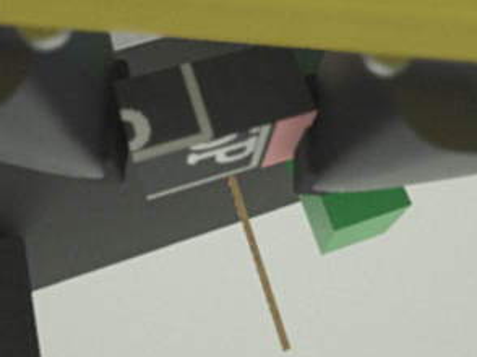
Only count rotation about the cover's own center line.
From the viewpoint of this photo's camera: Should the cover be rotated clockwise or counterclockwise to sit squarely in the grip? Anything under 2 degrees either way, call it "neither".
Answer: Clockwise
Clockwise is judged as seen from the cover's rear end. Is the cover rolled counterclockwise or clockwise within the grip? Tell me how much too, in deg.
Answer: 21 degrees counterclockwise
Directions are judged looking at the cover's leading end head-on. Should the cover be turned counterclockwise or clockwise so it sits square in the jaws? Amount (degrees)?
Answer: 21 degrees counterclockwise
